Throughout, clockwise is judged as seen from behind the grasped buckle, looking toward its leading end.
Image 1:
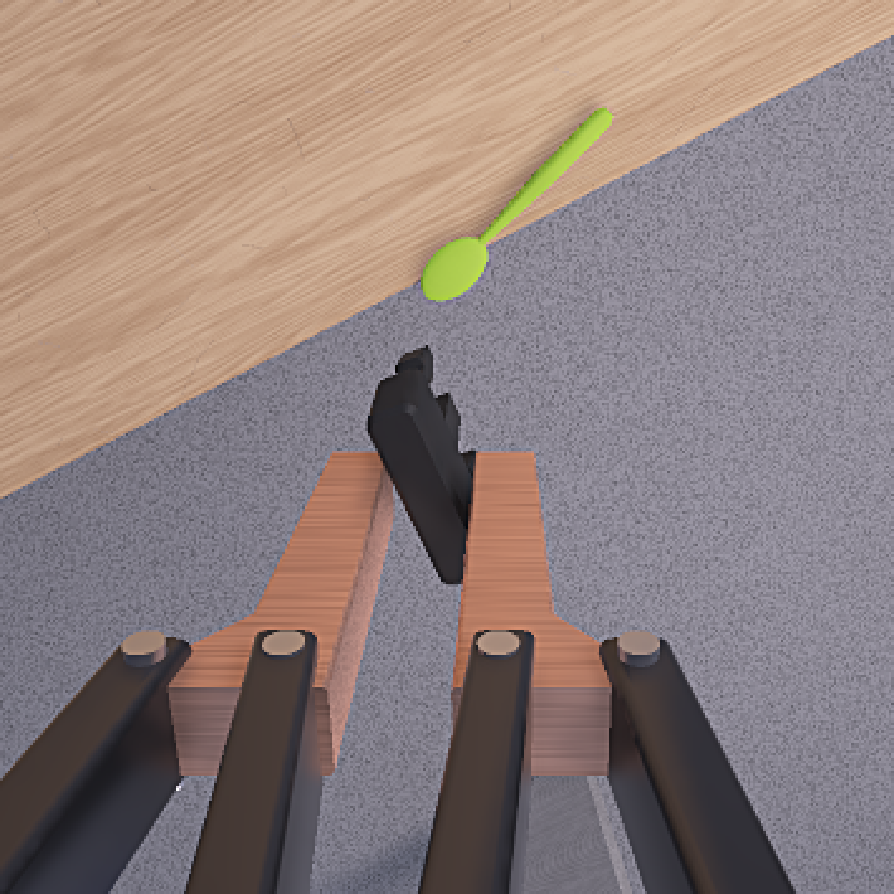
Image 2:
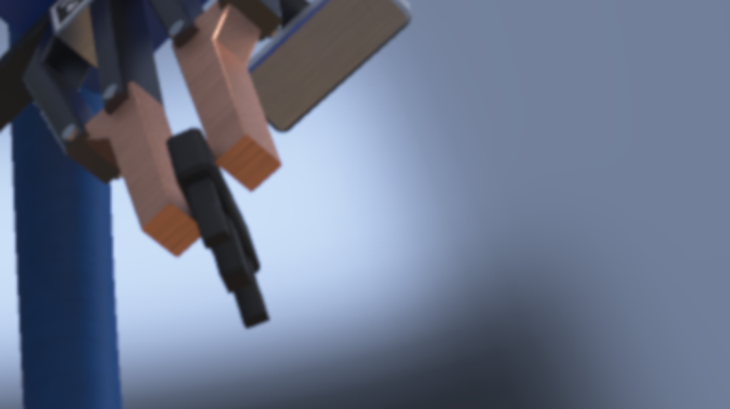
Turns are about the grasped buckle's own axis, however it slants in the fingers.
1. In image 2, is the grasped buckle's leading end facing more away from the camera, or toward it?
toward

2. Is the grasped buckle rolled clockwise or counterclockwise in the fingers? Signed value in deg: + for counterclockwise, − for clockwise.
21.6
